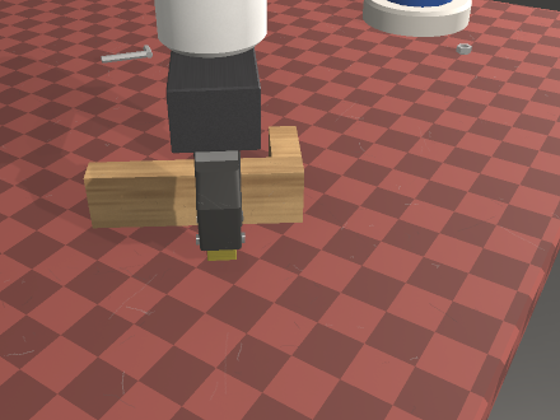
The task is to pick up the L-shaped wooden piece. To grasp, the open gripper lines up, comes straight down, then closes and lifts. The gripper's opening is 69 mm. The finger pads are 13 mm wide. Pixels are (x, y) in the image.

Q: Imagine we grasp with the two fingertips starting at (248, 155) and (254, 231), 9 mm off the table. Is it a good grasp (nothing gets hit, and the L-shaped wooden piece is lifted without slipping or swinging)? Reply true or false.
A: true
